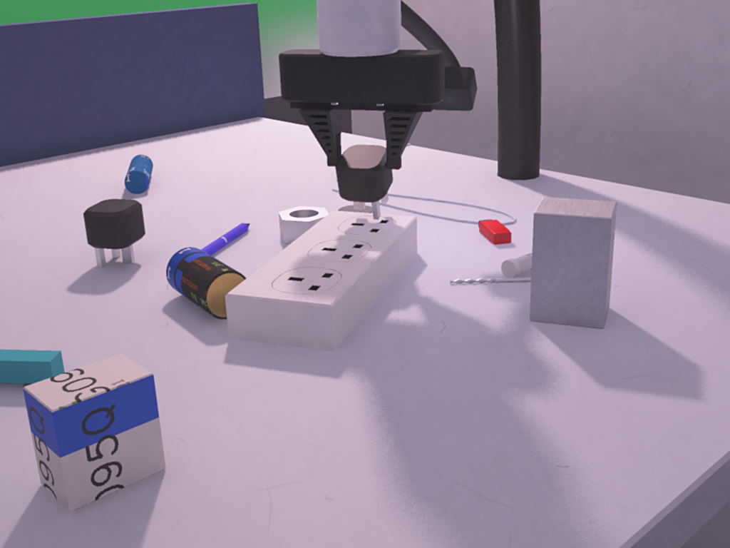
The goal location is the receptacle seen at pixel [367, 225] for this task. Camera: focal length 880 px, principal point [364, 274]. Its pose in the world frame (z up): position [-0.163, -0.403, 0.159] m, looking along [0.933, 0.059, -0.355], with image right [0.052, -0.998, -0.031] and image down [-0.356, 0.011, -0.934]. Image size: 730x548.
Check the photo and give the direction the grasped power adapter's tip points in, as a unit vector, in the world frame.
[0.27, -0.07, -0.96]

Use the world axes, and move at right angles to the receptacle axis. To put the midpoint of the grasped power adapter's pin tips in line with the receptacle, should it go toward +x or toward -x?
-x

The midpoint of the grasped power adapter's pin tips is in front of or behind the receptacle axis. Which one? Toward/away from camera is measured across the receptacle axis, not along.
Behind

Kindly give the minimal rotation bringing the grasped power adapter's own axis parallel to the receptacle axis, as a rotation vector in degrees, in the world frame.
[4, 16, 0]

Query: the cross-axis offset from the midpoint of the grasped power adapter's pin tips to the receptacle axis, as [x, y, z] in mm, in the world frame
[-20.4, 0.8, 0.0]

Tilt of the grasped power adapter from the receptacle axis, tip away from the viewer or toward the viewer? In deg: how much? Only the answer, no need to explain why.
15° away

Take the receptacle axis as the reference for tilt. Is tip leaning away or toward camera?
away

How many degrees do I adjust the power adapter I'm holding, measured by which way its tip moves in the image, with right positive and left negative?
-5°

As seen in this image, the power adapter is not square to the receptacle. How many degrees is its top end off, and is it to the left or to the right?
5 degrees, to the left

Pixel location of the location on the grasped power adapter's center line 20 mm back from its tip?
[366, 186]

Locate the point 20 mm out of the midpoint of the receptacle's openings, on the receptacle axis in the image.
[366, 199]

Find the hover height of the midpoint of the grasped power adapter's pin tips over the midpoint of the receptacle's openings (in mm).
6.2

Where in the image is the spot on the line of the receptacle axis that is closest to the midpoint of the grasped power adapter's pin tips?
[366, 217]

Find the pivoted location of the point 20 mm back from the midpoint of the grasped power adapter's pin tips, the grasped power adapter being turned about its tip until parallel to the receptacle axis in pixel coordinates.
[368, 183]

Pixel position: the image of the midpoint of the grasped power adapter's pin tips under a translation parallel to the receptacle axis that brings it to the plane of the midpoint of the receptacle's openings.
[369, 216]
